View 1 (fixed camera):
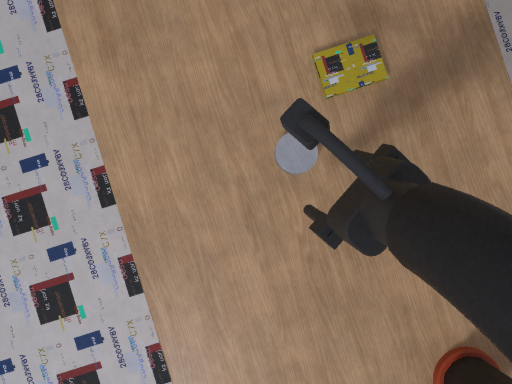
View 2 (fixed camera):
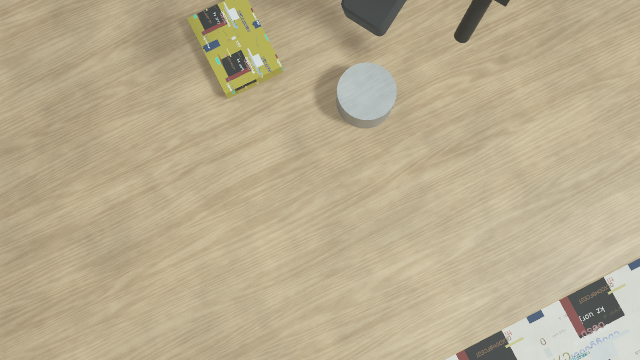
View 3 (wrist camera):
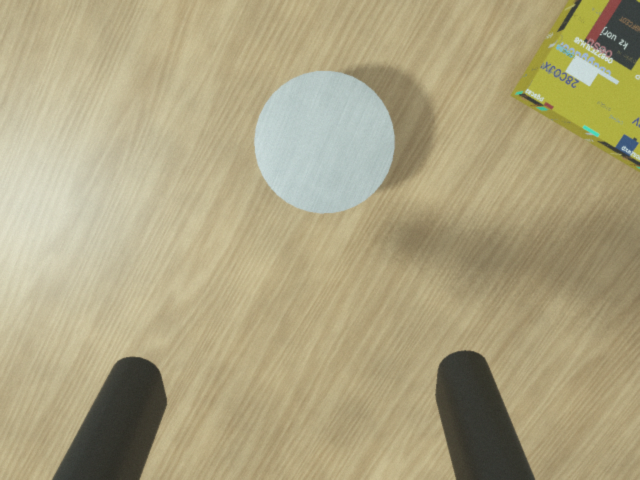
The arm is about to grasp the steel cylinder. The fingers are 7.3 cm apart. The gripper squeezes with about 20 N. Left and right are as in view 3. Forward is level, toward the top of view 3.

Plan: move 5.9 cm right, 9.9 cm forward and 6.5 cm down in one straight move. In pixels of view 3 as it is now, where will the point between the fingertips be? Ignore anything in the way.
(477, 31)

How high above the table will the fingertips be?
5.0 cm

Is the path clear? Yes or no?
Yes

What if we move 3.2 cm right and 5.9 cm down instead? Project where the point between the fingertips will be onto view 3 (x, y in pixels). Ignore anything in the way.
(392, 305)

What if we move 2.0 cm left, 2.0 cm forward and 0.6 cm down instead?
(228, 304)
